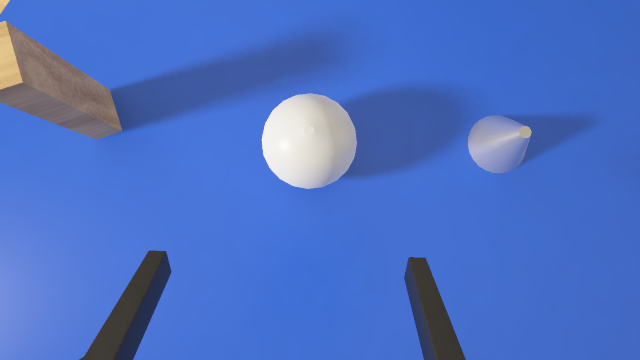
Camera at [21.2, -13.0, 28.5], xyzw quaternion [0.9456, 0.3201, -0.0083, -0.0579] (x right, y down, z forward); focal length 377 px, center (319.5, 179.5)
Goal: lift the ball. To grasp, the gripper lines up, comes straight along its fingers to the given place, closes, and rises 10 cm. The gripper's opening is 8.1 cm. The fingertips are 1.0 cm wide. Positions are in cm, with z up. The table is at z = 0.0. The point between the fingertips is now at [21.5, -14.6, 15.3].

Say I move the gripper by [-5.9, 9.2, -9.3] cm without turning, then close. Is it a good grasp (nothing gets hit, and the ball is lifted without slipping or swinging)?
No

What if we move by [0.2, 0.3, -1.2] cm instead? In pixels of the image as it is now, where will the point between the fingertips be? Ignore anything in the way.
[298, 257]

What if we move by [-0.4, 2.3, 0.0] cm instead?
[318, 205]
